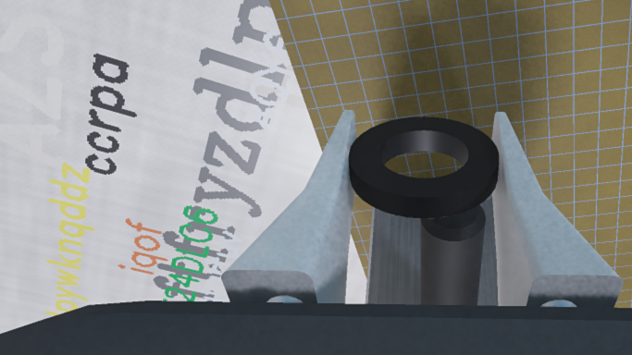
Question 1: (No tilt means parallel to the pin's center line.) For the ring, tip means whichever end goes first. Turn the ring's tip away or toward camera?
away
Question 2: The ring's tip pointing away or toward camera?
toward
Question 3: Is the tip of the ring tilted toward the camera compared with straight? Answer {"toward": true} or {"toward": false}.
{"toward": true}
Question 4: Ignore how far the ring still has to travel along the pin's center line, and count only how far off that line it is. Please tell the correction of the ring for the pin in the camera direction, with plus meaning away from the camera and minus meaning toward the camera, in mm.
+12.3 mm
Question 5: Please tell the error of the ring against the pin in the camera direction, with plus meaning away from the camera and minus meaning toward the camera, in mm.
-12.3 mm
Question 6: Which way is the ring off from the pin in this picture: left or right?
left
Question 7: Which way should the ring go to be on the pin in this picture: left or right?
right
